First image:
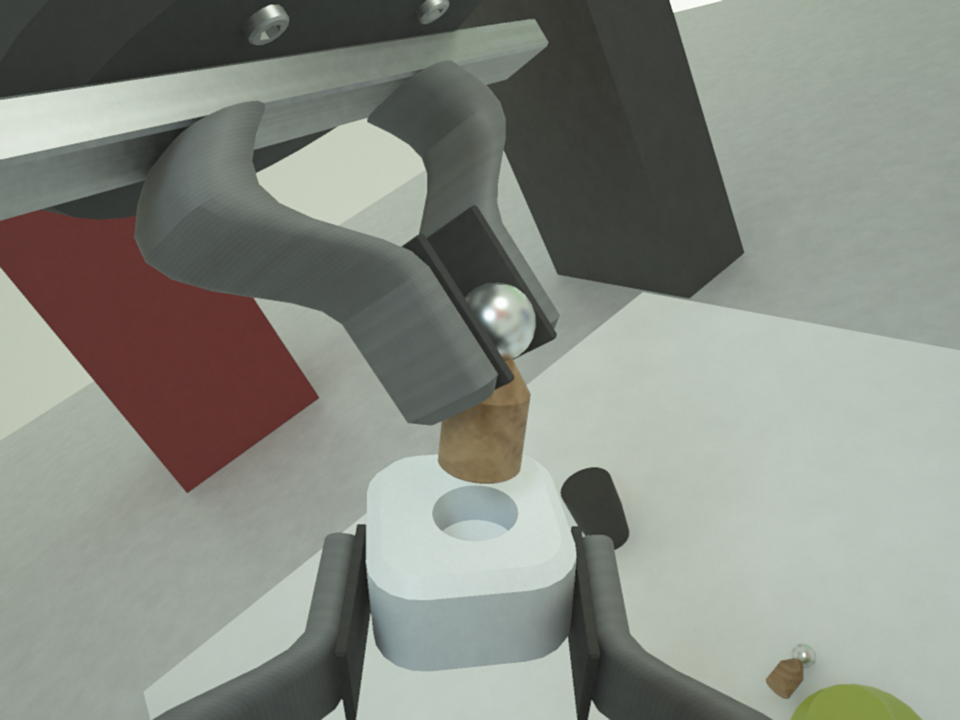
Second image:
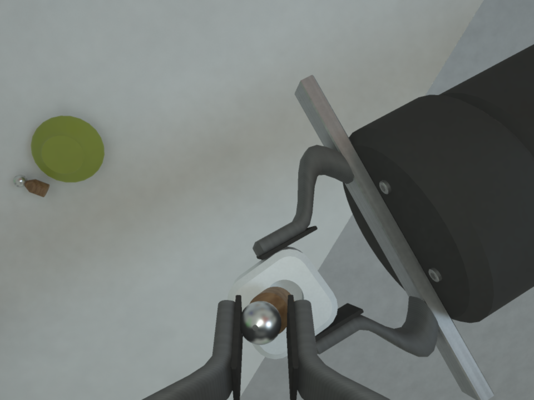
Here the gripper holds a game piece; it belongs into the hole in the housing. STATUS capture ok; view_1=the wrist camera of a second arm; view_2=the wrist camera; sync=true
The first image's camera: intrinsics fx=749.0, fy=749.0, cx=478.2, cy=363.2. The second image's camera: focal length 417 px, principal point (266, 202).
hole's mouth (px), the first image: (475, 511)
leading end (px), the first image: (478, 466)
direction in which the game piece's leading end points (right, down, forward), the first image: [-0.11, 0.95, 0.30]
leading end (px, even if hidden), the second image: (276, 306)
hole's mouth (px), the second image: (284, 299)
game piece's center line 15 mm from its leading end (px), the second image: (266, 316)
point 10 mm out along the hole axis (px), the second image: (286, 305)
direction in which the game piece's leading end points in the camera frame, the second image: [0.21, 0.05, 0.98]
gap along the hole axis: 6 mm
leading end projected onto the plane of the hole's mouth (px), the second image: (275, 302)
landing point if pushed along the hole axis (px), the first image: (478, 498)

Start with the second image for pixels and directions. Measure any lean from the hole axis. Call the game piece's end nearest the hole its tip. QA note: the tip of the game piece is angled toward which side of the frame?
Right

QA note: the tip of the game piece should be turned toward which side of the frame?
Left

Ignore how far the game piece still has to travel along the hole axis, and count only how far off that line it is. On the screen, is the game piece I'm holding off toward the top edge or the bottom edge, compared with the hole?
bottom

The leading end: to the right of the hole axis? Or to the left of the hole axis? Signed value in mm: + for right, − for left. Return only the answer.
-3

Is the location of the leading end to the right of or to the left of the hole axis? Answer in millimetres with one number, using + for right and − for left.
-3
